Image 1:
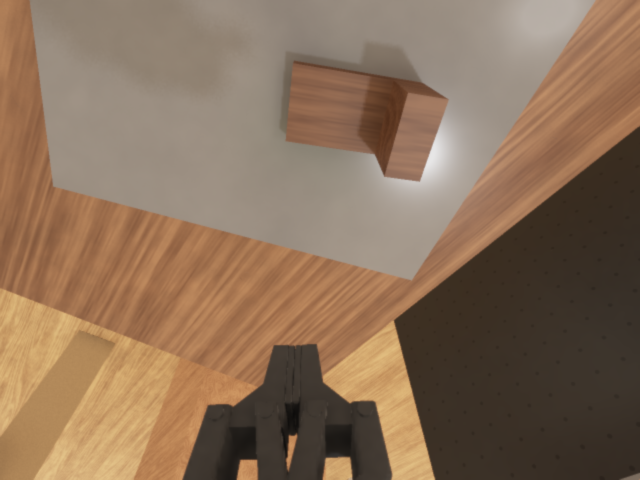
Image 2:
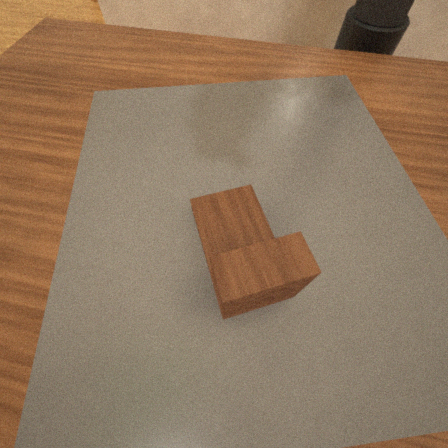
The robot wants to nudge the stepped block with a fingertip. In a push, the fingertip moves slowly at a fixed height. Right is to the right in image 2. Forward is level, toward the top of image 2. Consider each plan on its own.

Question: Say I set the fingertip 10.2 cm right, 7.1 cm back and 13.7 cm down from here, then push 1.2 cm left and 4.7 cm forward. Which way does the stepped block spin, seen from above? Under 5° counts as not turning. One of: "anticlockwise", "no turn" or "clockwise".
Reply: anticlockwise

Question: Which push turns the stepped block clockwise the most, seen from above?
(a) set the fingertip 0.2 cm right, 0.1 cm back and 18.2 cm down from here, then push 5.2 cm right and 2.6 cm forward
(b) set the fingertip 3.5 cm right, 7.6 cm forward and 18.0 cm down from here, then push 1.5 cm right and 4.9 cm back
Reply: (a)

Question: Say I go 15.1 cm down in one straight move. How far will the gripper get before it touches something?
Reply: All the way
